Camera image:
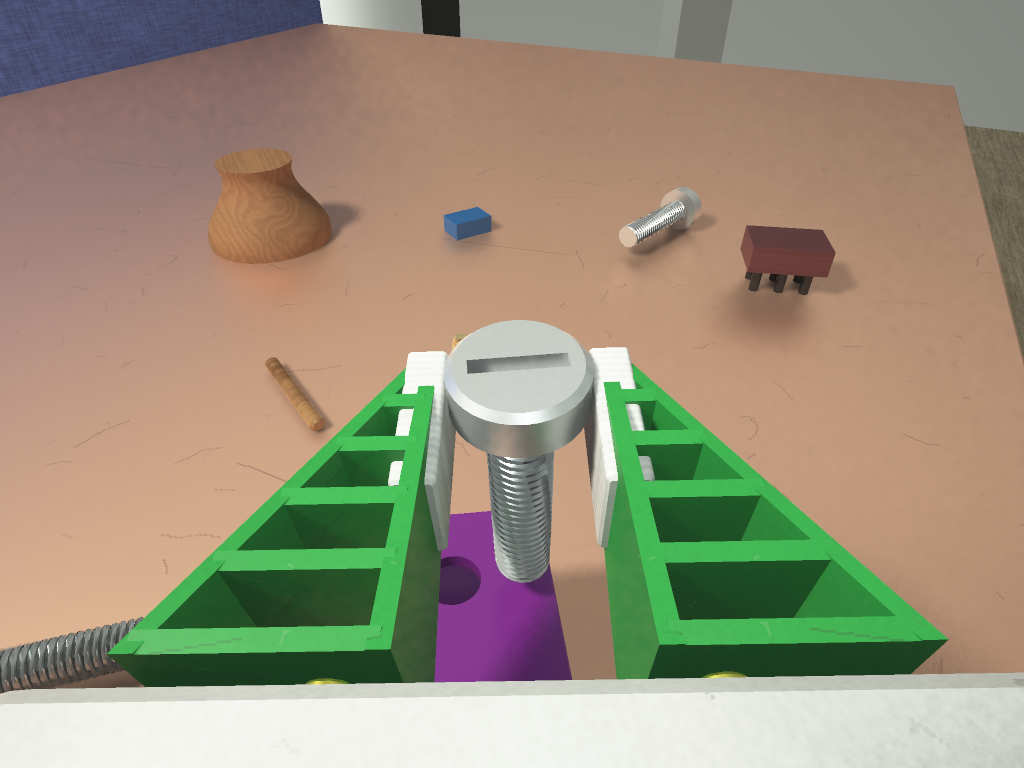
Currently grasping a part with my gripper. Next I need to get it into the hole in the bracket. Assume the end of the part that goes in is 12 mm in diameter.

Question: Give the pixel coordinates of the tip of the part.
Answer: x=522, y=558
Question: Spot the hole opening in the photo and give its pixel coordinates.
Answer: x=452, y=579
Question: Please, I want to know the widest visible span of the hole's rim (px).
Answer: 57 px
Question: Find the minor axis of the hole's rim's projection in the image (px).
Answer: 48 px
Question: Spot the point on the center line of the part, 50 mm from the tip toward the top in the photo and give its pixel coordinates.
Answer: x=519, y=399
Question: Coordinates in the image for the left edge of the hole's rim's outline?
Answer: x=424, y=581
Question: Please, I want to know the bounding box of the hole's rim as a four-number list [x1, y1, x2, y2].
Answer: [424, 556, 481, 604]
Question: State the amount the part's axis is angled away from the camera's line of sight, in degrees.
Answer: 29°
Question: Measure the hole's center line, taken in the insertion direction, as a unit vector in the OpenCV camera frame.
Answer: [0.00, 0.79, 0.62]
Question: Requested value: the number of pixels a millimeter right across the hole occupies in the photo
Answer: 4.5
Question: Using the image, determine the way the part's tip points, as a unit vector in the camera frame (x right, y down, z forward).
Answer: [0.02, 0.70, 0.71]
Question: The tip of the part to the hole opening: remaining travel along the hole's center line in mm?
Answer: 7.2 mm
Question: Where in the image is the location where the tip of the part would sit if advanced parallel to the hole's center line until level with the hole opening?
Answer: x=522, y=578
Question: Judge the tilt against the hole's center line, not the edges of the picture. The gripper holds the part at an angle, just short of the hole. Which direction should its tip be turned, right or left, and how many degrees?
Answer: Left, 2 degrees
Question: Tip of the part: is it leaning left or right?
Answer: Right.
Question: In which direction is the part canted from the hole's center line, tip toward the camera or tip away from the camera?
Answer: Away
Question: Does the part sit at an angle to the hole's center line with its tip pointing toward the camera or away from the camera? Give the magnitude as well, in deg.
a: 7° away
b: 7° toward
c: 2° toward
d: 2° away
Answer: a
